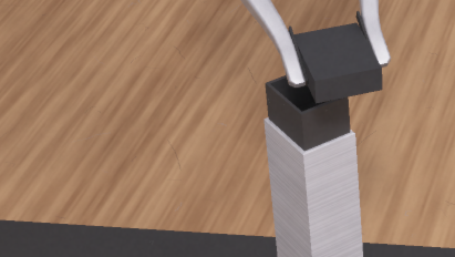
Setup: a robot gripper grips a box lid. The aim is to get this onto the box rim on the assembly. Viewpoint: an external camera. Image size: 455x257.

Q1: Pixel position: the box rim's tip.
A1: (306, 89)
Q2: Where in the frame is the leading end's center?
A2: (337, 73)
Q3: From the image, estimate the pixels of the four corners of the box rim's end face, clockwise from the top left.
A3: (264, 83), (310, 65), (348, 96), (301, 114)
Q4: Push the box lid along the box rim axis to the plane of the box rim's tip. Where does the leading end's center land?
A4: (339, 108)
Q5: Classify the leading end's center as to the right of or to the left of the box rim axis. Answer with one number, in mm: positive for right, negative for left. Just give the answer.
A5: 15
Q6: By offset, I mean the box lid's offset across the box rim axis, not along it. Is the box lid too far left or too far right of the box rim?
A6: right
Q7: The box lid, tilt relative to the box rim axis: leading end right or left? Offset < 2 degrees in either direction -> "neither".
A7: neither
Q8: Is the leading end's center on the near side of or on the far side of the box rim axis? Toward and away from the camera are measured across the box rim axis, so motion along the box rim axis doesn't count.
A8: near side
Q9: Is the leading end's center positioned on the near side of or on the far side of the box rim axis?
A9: near side
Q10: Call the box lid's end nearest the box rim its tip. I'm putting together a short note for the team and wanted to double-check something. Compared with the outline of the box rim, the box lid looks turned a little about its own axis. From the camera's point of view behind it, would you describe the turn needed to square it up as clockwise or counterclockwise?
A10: Counterclockwise
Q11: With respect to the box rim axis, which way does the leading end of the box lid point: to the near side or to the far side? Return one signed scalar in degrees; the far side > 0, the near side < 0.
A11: 2.3
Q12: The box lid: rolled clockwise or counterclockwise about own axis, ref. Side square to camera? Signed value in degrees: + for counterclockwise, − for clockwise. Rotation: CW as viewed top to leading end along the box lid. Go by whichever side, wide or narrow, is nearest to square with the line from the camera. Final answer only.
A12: 14.1
